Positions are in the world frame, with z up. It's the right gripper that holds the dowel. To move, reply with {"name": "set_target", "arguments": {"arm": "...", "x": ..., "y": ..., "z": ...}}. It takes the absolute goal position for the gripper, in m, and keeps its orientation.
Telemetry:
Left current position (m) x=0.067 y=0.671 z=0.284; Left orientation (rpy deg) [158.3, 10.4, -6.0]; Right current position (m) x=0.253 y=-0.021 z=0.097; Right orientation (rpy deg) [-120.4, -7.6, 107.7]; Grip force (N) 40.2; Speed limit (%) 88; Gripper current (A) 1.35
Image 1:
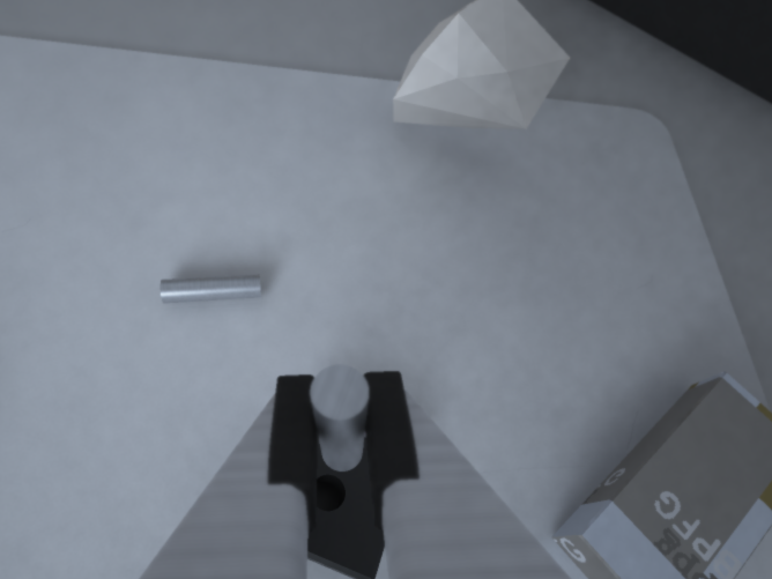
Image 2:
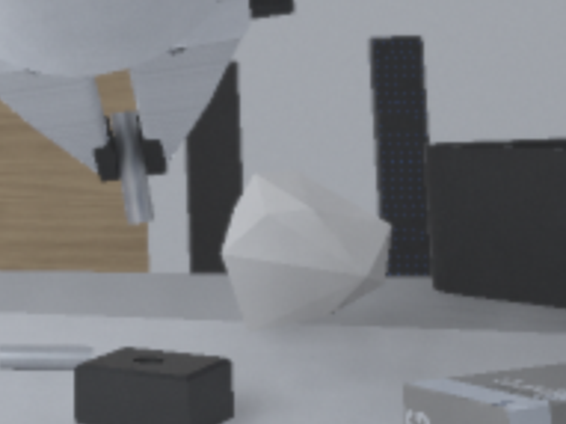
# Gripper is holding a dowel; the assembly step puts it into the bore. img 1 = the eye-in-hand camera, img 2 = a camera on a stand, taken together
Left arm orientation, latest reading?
[158.3, 10.4, -6.0]
